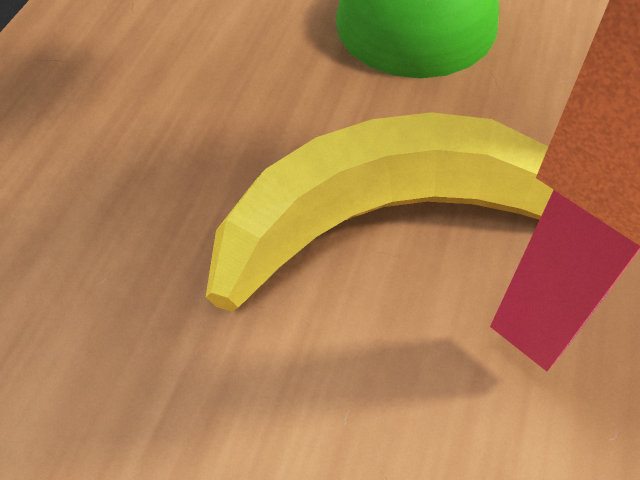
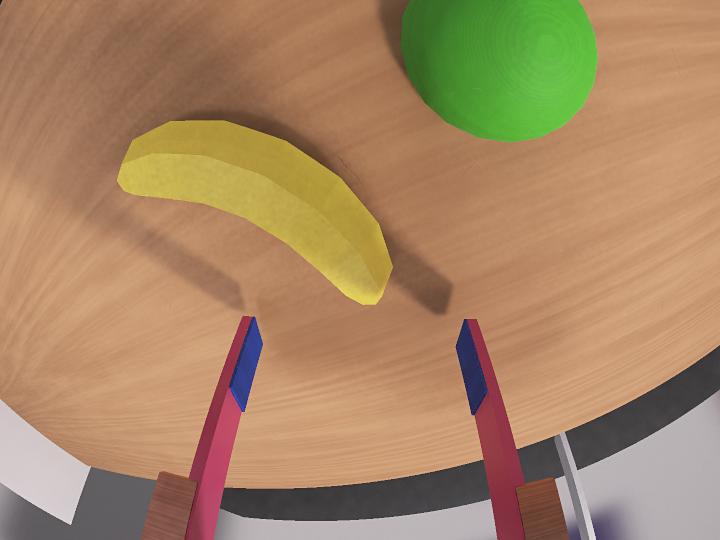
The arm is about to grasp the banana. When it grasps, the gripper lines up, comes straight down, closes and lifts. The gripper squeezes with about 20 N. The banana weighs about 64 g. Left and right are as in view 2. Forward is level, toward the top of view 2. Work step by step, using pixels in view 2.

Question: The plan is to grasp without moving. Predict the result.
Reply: Open fingertips: (259, 330) and (459, 333)
Their height above the table: 1.4 cm
Way in: clear.
Between the pads: nothing. They close 1.0 cm to the side of it.
Answer: The fingers miss it, and close on air.
